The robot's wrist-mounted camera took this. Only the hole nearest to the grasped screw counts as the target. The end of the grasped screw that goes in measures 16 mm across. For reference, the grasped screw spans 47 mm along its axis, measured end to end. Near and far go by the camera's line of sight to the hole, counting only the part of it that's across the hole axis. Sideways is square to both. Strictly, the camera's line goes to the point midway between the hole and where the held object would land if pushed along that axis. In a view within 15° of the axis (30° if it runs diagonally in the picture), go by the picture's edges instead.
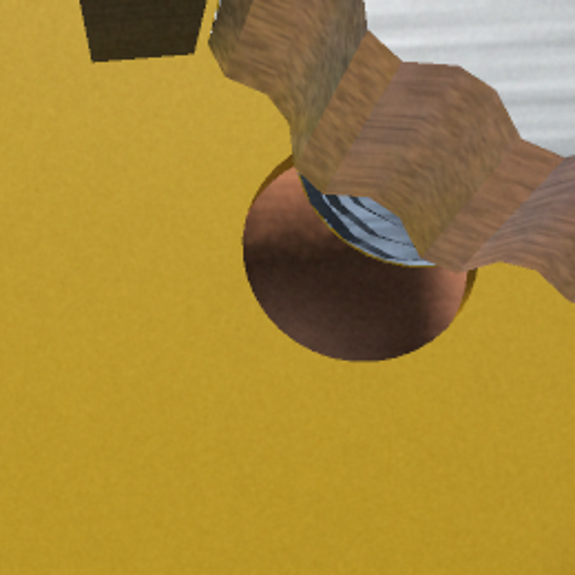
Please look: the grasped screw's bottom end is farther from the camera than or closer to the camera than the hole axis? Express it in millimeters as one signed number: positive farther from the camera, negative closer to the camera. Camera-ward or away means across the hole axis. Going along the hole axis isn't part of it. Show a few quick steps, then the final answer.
Tip at [415, 149], hole at [360, 247]
Gap along the axis ≈ 21.4 mm
Pushed straight in, it lands at [352, 259]
Its miss has a component of 14.6 px closer to the camera
Scale that way ≈ 13.1 px/mm
Offset = 14.6 / 13.1 = 1.1 mm
Final answer: -1.1

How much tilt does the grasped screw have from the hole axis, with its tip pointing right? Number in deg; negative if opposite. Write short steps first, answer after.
Tip at [415, 149]
10 mm back along its center line: [460, 85]
If it were straight, that would be at [454, 82]
The difference has a component of 6.9 px right
At about 17.77 px/mm, that's 6.9 / 17.77 = 0.4 mm
Its rear end leans asin(0.4 / 10) = 2° that way, so its tip points left
Final answer: -2

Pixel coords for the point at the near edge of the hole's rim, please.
[303, 346]

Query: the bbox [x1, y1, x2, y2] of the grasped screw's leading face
[299, 38, 531, 262]

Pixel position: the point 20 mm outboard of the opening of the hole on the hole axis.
[420, 143]

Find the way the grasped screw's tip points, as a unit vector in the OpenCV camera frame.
[-0.02, 0.12, 0.99]

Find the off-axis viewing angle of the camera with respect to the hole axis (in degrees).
21

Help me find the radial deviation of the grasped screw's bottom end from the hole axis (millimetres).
1.1

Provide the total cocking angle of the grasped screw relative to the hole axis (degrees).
2
